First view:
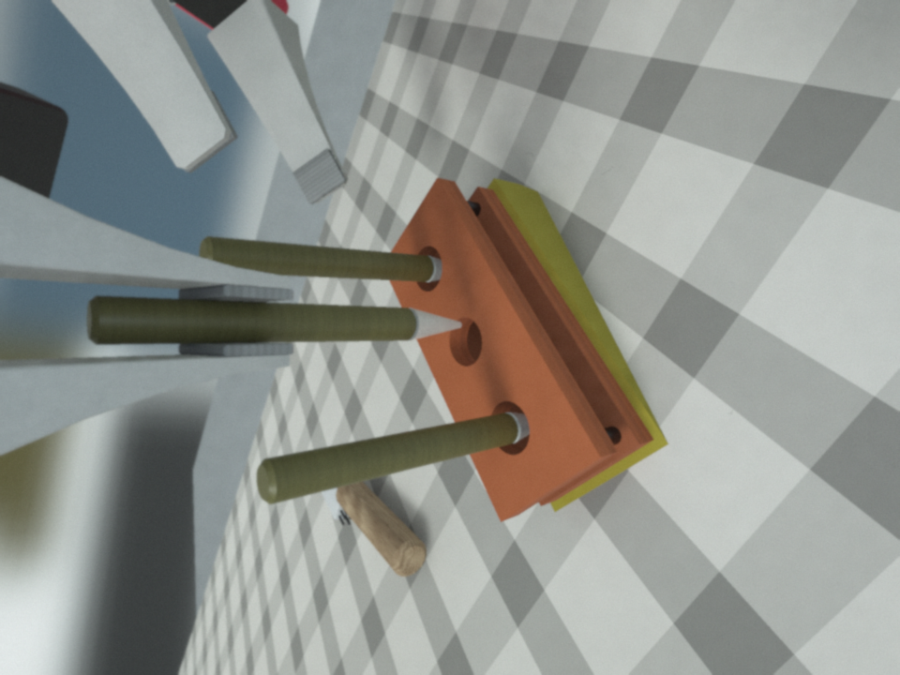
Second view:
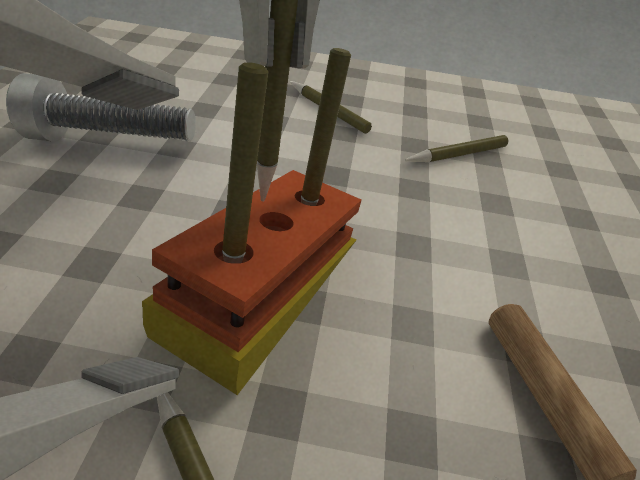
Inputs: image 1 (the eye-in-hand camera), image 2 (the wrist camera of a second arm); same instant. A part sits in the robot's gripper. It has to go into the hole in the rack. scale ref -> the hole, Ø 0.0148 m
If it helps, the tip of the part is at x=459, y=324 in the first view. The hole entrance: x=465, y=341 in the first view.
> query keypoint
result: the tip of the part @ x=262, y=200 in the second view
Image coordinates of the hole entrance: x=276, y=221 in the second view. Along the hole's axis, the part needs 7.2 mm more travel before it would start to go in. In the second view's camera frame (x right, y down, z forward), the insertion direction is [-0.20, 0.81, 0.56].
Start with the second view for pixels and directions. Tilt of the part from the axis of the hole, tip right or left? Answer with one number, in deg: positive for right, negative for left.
2
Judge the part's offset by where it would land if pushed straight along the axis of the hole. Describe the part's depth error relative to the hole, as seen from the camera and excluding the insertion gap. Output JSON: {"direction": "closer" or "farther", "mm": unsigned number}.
{"direction": "farther", "mm": 3.3}
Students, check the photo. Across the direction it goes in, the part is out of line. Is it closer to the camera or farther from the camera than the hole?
Farther
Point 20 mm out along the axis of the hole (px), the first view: x=411, y=344
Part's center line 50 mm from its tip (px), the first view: x=287, y=322
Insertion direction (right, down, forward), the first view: [0.75, -0.03, 0.66]
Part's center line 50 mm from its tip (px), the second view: x=275, y=80
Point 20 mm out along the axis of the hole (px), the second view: x=283, y=180
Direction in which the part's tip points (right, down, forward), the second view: [-0.17, 0.81, 0.57]
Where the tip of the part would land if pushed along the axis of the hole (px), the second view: x=260, y=214
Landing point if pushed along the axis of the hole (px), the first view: x=478, y=324
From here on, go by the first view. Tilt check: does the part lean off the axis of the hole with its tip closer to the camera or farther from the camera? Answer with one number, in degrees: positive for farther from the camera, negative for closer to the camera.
0
